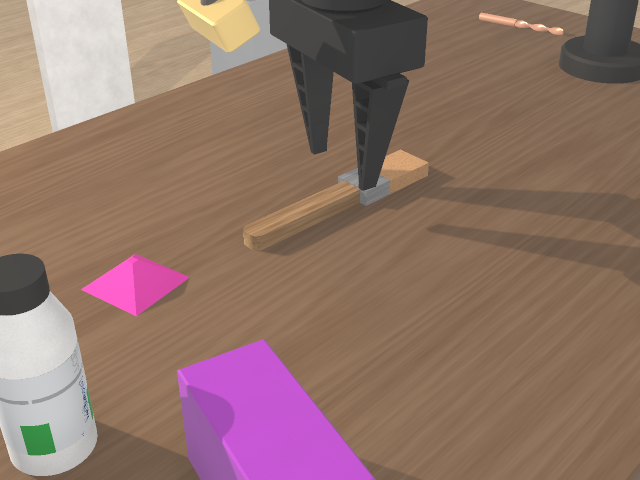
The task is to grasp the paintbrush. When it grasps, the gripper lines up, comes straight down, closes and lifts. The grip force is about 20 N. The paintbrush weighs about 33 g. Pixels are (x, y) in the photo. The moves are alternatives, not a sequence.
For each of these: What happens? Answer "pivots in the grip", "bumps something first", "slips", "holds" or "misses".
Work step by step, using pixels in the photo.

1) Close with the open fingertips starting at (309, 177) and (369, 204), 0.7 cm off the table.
Way in: clear.
The fingers overlap it by 0.5 cm from their tips.
Width at the pads: 1.8 cm
Once gripped, the pads press on it head-on.
Weight: about 33 g
Center of mass: (347, 193), 0.2 cm horizontally from the middle of where it's gripped
The pads can hold that.
Answer: holds

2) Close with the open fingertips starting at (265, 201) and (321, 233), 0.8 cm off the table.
Way in: clear.
The fingers overlap it by 0.4 cm from their tips.
Width at the pads: 1.7 cm
Once gripped, the pads press on it head-on.
Weight: about 33 g
Center of mass: (347, 193), 5.5 cm horizontally from the middle of where it's gripped
The pads can hold that.
Answer: holds
